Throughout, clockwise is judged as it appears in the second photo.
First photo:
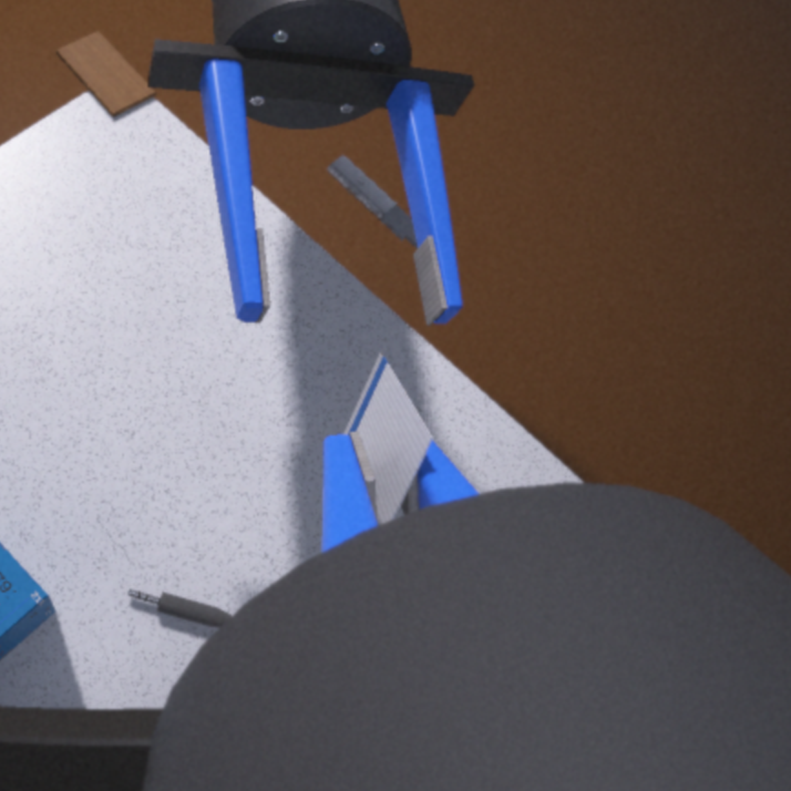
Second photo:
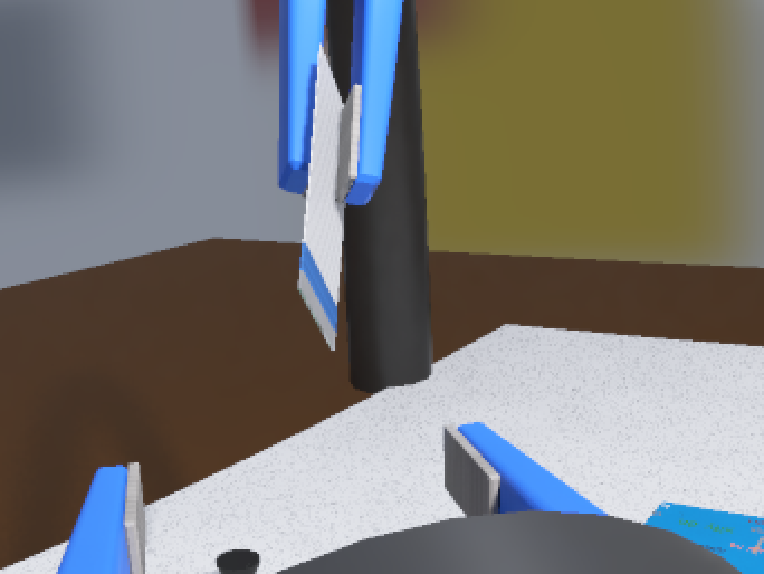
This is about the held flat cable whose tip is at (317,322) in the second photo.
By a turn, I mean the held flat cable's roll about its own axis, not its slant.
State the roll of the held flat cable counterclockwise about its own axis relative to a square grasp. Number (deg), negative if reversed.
27.9
